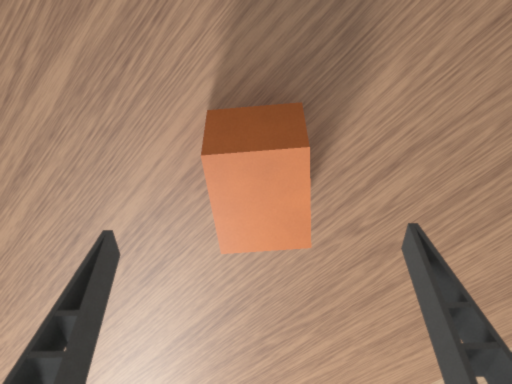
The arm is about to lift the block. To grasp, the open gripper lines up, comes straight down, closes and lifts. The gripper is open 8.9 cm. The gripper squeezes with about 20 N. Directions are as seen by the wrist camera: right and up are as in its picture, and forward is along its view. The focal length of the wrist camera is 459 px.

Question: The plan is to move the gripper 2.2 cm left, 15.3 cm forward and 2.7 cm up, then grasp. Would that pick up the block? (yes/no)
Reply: no

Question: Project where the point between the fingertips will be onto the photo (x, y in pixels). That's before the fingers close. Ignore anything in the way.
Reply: (223, 172)

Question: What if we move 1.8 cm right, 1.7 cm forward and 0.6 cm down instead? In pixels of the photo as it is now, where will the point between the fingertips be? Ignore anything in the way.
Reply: (312, 252)

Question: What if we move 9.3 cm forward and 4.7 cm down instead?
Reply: (258, 312)

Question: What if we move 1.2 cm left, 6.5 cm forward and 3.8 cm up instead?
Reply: (233, 139)

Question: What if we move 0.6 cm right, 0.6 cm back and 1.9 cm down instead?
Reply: (281, 304)

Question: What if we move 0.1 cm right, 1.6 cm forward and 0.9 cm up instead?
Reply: (262, 208)

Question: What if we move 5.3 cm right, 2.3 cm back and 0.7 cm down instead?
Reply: (466, 274)

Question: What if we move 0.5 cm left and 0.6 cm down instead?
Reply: (242, 260)
